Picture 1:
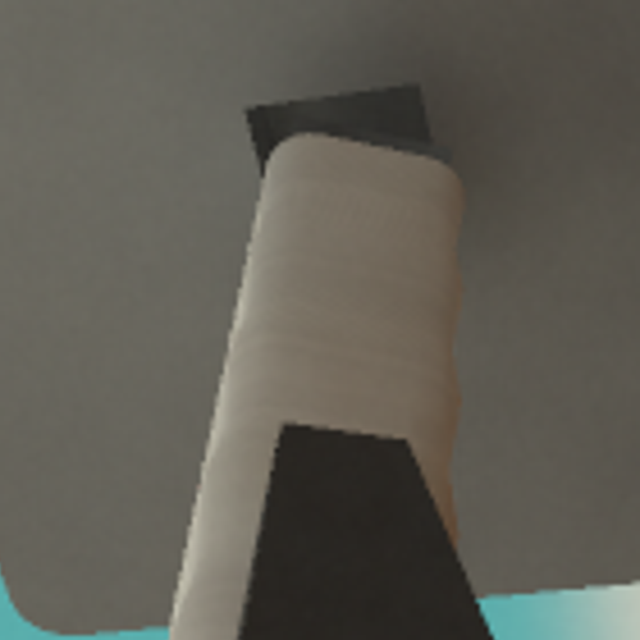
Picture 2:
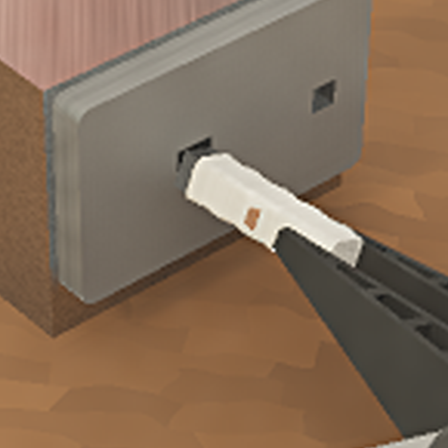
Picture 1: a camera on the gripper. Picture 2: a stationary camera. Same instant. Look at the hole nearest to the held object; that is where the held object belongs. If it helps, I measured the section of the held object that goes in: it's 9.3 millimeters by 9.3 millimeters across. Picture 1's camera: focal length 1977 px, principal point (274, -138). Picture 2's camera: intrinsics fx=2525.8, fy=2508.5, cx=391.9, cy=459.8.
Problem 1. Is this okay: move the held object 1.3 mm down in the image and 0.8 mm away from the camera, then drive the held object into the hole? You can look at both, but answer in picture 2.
Not yet. That move goes the wrong way. Tilt the held object's tail end 4° down in the image and 4° towards the camera, pivoting on its tip. Turn it 22° counterclockwise, as seen from its tail end. Move the held object 1.3 mm up in the image and 0.8 mm away from the camera. Then slide it straight in.
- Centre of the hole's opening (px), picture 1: (348, 169)
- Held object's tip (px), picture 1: (357, 196)
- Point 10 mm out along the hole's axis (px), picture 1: (338, 274)
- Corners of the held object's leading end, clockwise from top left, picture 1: (298, 115), (447, 147), (415, 275), (270, 244)
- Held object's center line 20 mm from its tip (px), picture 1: (333, 400)
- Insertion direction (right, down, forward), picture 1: [0.09, -0.43, 0.90]
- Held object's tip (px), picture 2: (191, 166)
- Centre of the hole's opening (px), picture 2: (194, 161)
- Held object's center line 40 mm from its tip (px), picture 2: (317, 243)
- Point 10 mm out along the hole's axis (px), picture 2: (222, 181)
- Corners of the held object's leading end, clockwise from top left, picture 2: (184, 151), (208, 147), (198, 181), (174, 184)
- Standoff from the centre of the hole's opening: 0.6 mm
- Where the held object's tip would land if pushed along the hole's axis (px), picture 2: (189, 164)
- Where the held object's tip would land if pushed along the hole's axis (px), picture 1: (358, 190)
